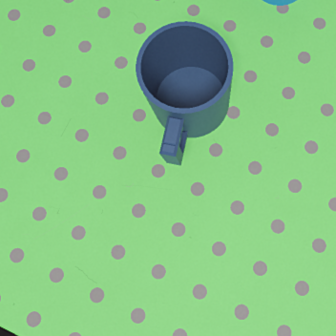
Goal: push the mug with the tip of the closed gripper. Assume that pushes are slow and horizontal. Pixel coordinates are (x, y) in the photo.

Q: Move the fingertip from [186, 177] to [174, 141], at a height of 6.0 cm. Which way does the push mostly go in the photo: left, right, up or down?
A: up

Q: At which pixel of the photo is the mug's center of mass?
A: [187, 95]

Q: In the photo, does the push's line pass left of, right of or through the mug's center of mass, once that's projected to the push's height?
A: Left of it

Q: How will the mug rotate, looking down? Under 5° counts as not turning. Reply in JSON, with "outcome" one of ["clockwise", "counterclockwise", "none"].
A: {"outcome": "clockwise"}
